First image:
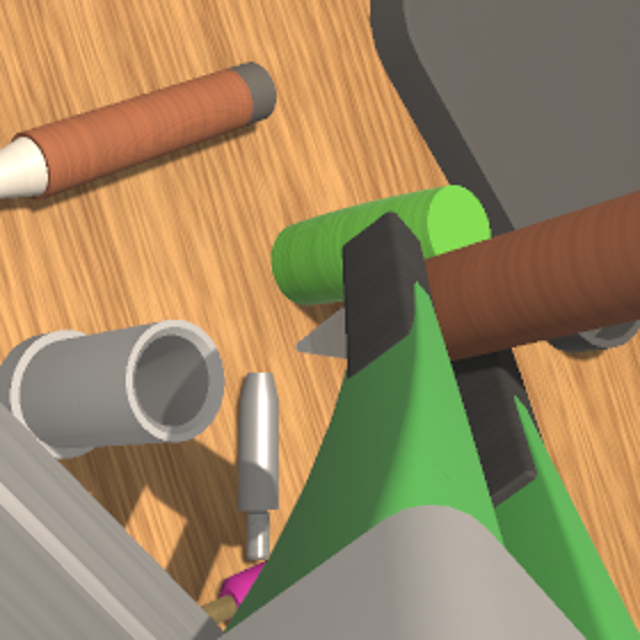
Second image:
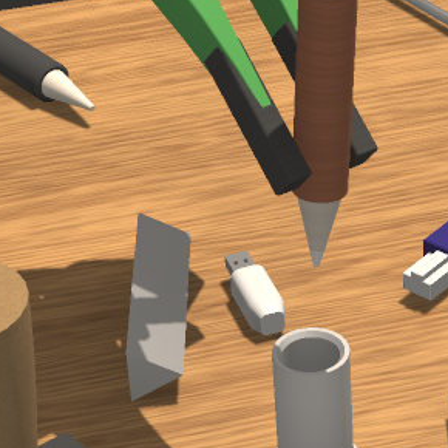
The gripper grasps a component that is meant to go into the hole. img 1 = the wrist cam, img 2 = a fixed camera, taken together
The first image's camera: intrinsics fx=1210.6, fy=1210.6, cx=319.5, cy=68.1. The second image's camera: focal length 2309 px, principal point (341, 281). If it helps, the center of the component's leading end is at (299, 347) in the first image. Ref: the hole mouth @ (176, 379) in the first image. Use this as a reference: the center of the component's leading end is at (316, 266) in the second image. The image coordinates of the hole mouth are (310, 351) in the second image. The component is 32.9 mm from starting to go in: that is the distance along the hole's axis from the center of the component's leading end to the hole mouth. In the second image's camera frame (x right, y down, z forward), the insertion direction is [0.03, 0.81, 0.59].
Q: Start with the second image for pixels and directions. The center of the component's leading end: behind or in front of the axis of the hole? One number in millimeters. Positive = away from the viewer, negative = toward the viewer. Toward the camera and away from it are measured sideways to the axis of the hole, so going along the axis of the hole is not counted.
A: -3.5
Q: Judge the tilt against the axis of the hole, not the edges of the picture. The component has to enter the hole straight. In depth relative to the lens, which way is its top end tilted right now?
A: Away from the lens
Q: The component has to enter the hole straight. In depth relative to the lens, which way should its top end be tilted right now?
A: Toward the lens
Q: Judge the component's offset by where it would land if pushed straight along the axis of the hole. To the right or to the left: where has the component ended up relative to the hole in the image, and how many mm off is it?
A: To the right, 2.8 mm
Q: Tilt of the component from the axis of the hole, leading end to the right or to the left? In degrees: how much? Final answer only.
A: Left, 4°
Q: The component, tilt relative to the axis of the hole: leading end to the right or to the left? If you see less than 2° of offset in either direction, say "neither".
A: Left
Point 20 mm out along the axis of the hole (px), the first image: (240, 372)
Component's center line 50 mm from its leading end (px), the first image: (502, 292)
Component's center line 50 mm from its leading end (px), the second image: (323, 109)
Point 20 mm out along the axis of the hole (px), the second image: (308, 296)
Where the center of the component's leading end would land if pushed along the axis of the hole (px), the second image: (320, 358)
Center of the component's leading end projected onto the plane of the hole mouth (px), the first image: (190, 362)
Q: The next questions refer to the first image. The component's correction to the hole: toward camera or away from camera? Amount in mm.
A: Toward camera, 3.4 mm.
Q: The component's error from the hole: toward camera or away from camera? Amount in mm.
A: Away from camera, 3.4 mm.
